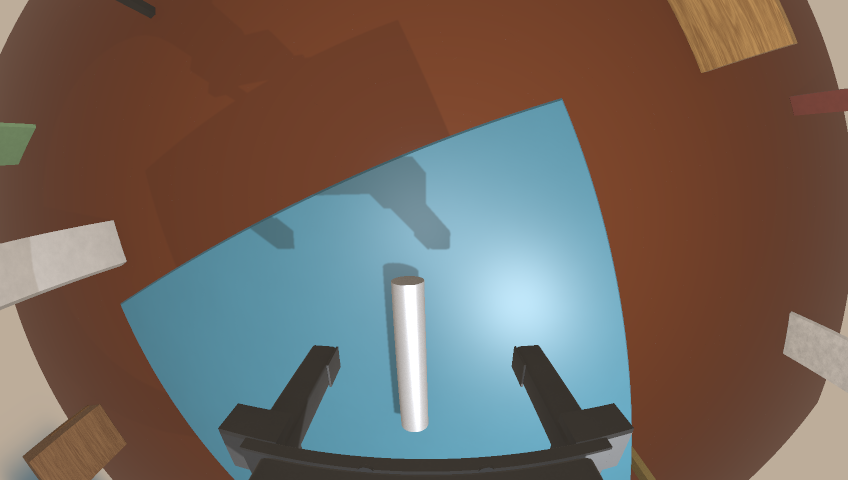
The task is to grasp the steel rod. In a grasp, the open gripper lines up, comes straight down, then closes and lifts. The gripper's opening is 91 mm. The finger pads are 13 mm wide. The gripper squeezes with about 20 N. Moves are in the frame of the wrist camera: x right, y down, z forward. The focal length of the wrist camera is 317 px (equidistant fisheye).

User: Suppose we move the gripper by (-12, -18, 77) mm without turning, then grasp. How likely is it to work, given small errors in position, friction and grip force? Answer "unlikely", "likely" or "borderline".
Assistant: unlikely

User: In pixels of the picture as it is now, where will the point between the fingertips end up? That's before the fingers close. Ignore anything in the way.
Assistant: (409, 297)

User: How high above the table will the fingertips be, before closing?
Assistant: 20 mm

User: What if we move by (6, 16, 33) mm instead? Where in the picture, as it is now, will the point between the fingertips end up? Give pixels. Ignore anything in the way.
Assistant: (435, 362)

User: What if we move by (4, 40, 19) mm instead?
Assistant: (432, 407)

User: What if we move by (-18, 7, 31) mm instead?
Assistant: (396, 350)

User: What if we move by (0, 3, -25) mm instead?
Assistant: (426, 386)
